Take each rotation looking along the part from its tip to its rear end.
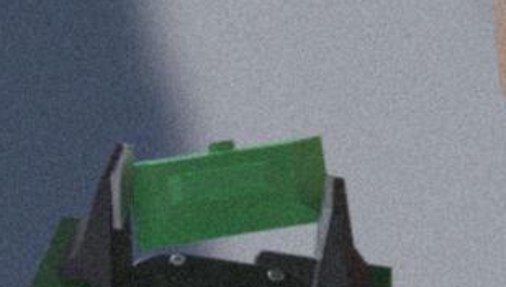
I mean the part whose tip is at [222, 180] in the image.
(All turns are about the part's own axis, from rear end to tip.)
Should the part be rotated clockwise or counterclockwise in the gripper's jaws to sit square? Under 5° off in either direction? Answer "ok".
Clockwise
